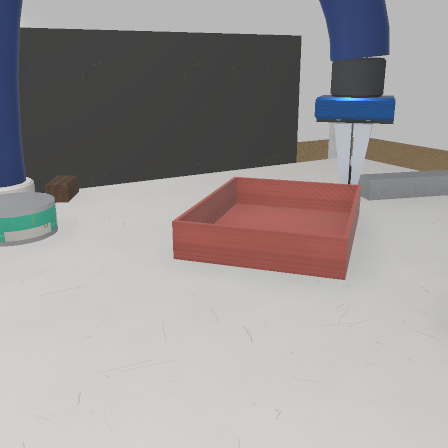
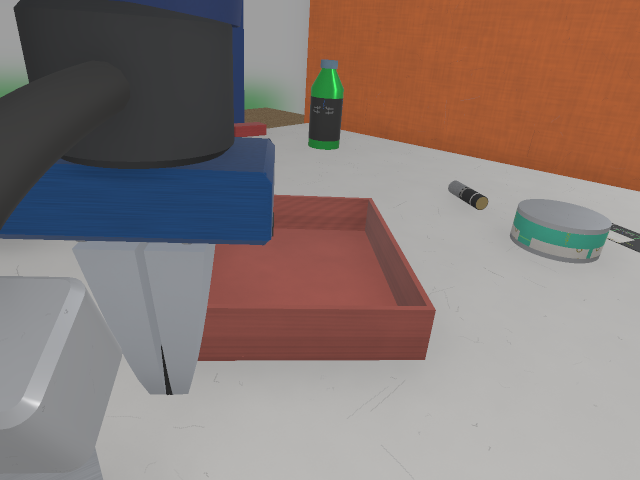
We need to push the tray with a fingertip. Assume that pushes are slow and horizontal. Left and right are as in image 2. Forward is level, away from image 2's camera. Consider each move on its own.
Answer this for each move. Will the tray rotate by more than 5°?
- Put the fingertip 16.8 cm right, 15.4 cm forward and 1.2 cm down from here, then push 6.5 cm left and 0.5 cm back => No.
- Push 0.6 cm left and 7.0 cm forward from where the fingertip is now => Yes.
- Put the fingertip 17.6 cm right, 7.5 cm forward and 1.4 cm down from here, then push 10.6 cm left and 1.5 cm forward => Yes.
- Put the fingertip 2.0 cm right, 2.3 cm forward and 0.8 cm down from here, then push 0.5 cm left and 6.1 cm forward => Yes.
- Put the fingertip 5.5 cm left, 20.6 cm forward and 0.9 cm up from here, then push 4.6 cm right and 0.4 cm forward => Yes.
